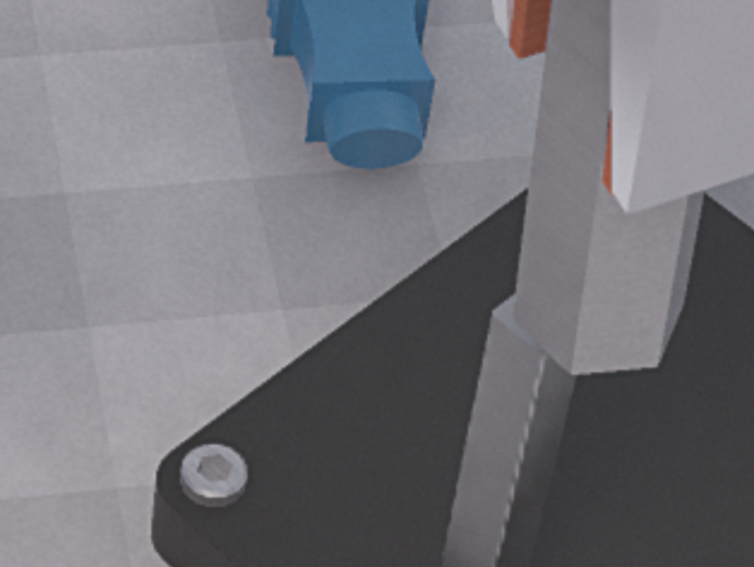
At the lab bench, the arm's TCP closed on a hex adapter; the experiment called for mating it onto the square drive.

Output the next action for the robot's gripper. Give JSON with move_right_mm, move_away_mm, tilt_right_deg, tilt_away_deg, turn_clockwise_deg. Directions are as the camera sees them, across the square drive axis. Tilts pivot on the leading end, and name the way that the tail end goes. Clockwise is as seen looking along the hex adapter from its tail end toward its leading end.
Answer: {"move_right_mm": -4.6, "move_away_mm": 3.8, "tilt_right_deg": 3, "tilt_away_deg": 0, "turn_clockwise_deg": -7}
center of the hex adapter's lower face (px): (597, 314)
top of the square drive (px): (541, 315)
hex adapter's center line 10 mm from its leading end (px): (609, 235)
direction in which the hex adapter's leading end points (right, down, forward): [-0.03, 0.70, 0.71]

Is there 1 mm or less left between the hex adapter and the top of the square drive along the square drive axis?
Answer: no
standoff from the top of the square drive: 6.5 mm
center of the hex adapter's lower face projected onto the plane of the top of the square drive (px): (586, 361)
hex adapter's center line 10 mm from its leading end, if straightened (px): (616, 237)
